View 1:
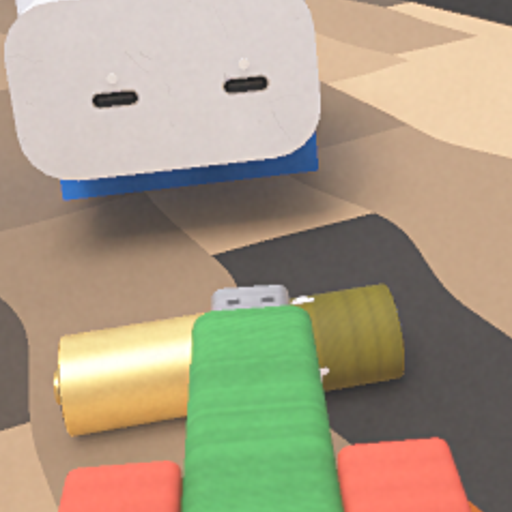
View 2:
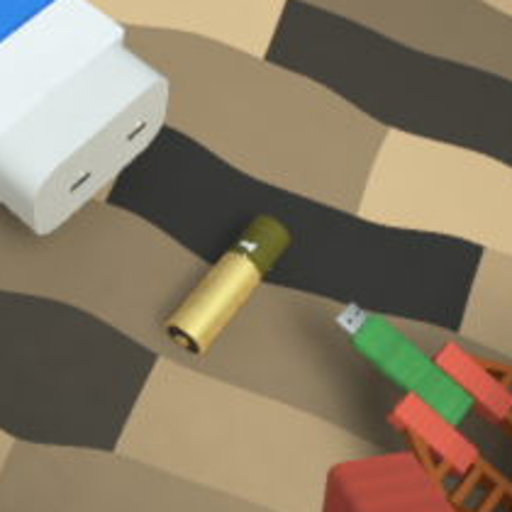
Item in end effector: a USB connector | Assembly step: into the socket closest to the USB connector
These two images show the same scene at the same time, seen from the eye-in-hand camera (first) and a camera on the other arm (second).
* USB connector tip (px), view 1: (250, 296)
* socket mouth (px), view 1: (246, 84)
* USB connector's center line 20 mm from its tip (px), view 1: (256, 407)
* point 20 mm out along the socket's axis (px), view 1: (250, 114)
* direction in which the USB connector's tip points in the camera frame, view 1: [-0.08, -0.26, 0.96]
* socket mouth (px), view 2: (136, 131)
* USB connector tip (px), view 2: (343, 311)
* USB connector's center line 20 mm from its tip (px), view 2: (394, 356)
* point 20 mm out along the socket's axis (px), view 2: (184, 169)
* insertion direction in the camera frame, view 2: [-0.70, -0.59, 0.39]
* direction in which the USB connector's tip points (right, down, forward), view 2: [-0.69, -0.61, 0.38]
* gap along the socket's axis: 84.6 mm
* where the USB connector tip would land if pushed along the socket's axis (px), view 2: (129, 138)
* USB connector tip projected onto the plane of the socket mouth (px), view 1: (230, 90)
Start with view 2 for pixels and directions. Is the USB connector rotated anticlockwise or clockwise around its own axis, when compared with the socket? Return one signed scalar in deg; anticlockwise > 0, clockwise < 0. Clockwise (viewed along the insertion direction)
-3
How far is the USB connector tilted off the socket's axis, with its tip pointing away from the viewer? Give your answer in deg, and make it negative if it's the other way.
-1
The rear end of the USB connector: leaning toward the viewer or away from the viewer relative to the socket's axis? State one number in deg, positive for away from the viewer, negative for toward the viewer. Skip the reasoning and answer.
1
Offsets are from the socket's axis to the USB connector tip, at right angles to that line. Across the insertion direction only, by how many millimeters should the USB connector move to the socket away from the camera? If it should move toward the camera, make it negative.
+0.7 mm
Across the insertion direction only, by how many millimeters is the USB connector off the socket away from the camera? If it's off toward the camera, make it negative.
-0.7 mm
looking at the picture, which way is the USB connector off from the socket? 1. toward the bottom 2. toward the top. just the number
1
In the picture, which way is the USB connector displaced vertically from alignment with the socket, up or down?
Down
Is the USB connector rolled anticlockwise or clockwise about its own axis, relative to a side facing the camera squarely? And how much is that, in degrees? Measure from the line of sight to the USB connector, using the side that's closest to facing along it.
Hard to tell from this view: probably between 54° clockwise and 14° clockwise. I'd look again from closer, or from another side.
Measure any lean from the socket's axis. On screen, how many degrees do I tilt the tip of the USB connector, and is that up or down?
2°, down
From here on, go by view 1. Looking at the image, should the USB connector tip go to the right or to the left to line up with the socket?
right
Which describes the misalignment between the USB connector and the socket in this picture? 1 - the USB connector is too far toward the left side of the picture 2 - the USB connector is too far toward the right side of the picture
1
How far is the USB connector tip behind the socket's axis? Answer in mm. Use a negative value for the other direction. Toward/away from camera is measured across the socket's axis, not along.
0.7
